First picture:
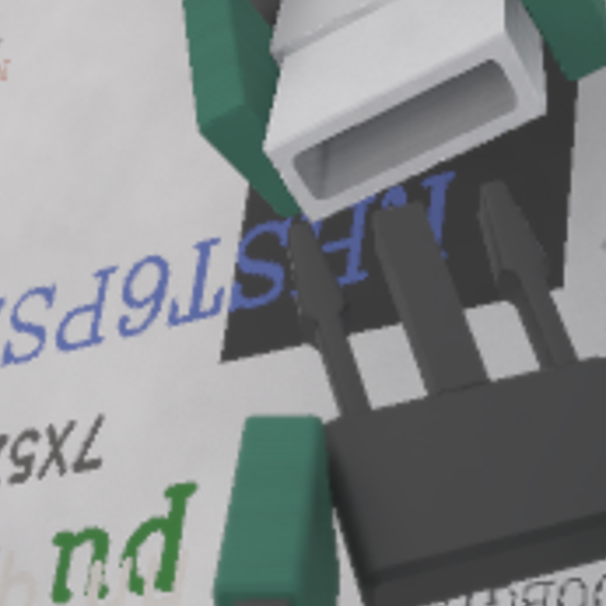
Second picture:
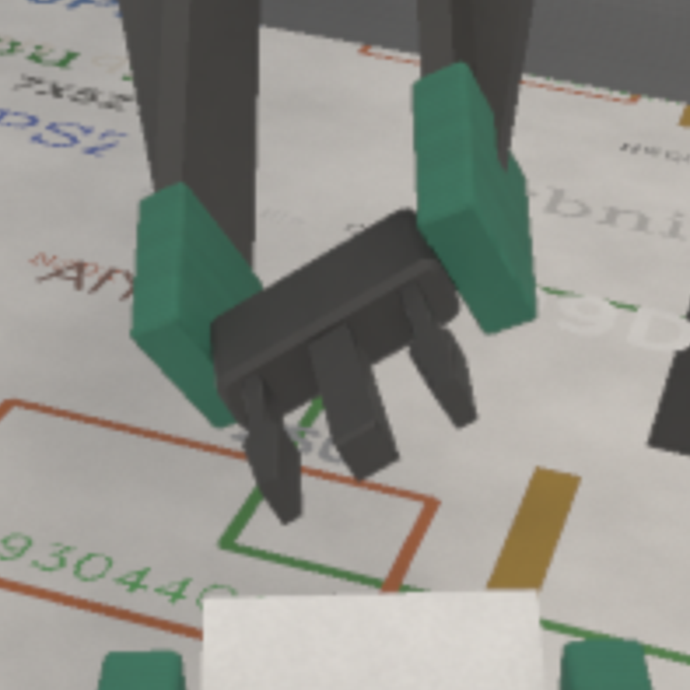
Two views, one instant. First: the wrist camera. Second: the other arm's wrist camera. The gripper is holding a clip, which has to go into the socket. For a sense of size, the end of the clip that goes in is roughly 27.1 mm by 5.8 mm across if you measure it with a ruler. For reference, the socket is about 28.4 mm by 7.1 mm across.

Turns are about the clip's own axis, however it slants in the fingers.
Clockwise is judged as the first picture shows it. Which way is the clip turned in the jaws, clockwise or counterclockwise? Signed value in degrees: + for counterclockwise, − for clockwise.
-3

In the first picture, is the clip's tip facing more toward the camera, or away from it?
Away
